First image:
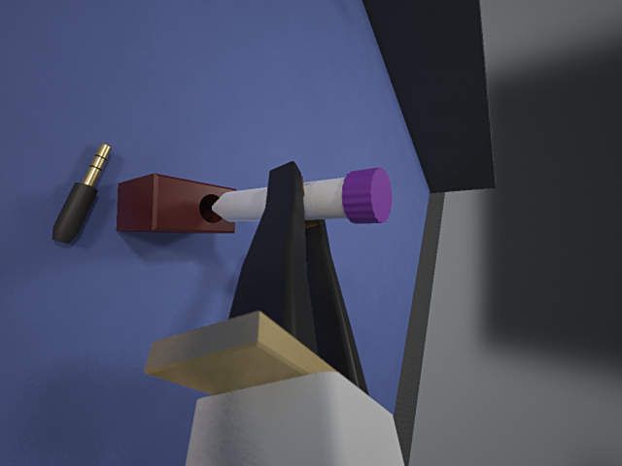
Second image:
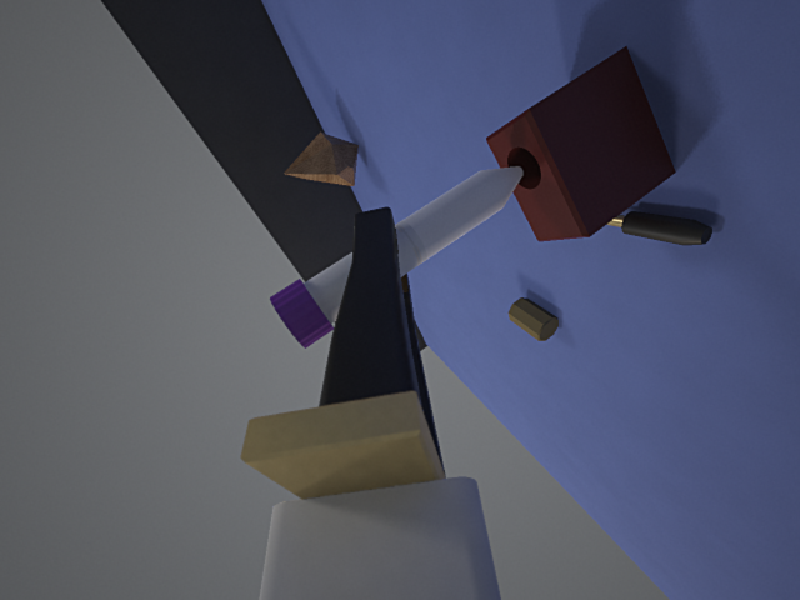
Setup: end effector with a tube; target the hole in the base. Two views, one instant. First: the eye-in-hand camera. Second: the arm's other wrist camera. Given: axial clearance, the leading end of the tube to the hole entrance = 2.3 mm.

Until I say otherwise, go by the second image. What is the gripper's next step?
It's lined up and straight, so slide it straight in.
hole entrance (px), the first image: (212, 208)
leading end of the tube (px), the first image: (214, 208)
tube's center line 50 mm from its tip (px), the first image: (269, 204)
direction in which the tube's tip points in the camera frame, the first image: [-0.81, -0.01, 0.59]
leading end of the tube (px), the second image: (519, 171)
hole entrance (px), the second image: (523, 168)
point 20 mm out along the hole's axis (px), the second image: (488, 192)
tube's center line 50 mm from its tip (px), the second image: (427, 231)
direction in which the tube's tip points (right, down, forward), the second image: [0.81, -0.56, 0.18]
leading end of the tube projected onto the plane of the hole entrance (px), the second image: (523, 168)
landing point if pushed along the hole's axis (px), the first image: (212, 208)
